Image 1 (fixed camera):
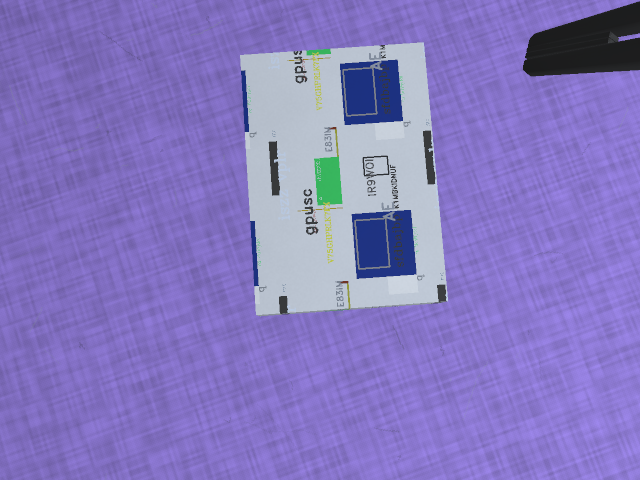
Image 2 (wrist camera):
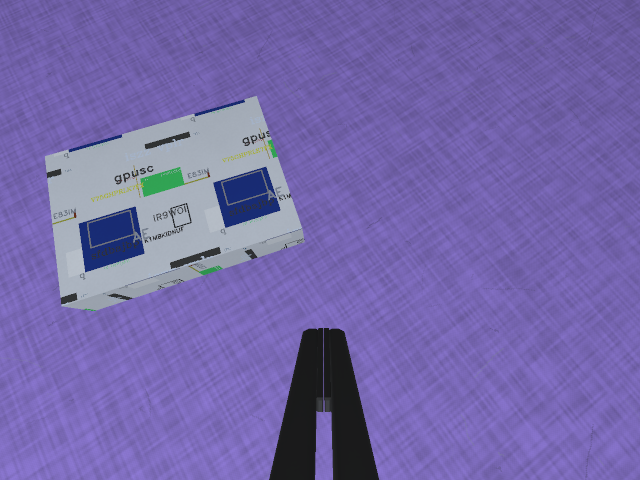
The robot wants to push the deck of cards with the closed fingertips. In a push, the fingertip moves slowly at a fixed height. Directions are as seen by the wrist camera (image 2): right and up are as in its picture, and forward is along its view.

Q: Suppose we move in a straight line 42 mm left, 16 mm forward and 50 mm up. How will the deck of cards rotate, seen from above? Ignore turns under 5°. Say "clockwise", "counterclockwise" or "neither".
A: counterclockwise

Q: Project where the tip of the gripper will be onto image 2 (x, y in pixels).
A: (219, 199)

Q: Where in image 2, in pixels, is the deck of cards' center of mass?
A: (177, 200)
